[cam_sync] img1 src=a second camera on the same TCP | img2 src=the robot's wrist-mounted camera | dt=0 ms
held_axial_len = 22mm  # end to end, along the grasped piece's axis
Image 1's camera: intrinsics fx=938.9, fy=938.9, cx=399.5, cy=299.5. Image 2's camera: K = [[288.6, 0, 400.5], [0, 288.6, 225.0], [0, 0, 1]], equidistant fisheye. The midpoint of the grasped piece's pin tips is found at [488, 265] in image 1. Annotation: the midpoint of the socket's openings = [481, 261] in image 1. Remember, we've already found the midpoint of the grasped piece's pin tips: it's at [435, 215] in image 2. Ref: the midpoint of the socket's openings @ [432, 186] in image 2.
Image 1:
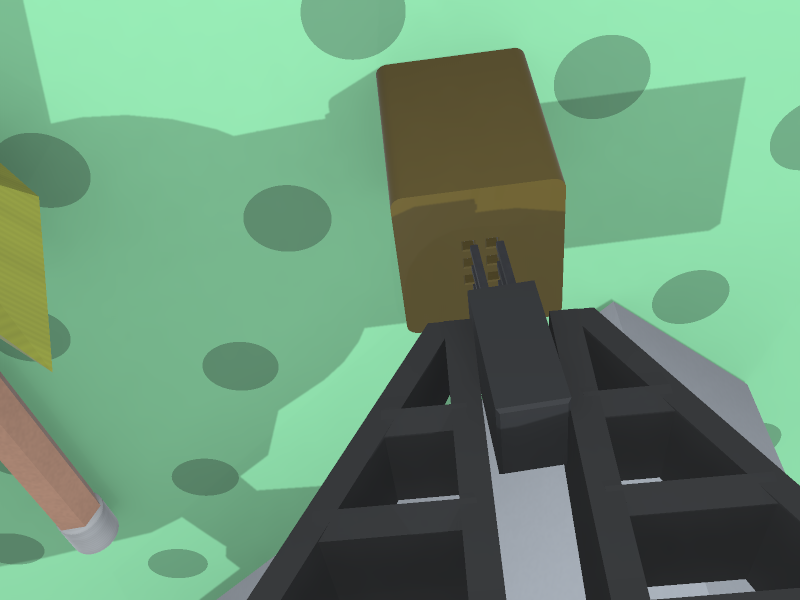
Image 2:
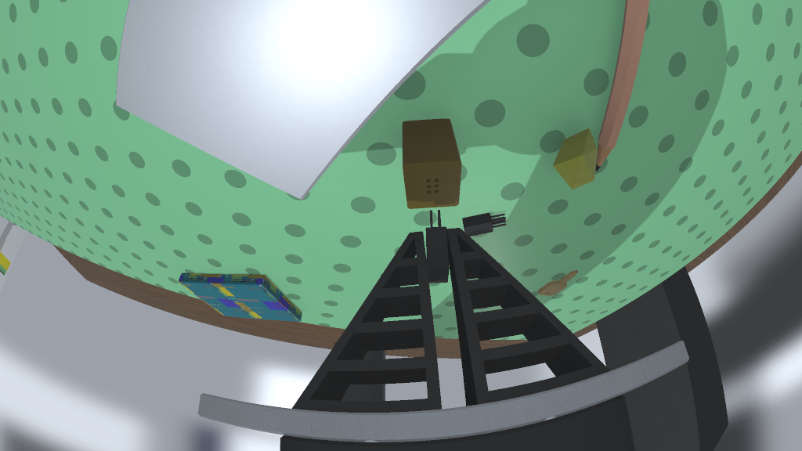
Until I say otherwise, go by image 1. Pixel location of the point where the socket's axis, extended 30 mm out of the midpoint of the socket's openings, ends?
[528, 500]
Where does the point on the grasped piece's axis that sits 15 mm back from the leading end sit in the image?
[518, 377]
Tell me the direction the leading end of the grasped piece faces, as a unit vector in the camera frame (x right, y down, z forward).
[-0.11, -0.68, 0.73]
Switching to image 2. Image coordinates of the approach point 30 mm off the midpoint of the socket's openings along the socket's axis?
[441, 267]
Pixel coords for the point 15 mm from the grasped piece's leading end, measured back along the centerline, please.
[436, 256]
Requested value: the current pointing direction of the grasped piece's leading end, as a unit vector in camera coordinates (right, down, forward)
[0.03, -0.82, 0.58]
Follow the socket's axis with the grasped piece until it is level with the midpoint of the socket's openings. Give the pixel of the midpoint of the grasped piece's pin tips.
[433, 199]
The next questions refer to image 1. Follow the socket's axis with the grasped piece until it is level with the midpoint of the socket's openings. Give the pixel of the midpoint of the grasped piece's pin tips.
[478, 218]
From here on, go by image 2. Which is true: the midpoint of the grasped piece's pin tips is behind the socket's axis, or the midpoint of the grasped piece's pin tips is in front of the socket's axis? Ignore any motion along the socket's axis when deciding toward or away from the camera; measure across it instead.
Behind
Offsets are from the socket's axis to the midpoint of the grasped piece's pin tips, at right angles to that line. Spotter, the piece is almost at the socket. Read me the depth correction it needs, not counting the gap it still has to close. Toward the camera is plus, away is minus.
+6 mm
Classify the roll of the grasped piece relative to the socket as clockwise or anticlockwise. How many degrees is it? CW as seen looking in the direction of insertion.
0.2° anticlockwise
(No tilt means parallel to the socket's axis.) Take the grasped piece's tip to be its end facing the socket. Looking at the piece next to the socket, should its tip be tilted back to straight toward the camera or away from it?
Its tip should be tilted back away from the camera.
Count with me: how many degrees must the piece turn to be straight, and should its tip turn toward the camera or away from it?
2.5 degrees, away from the camera.
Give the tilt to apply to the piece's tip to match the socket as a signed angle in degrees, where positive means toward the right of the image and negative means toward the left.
-2.2°
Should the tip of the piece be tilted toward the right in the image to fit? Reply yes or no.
no
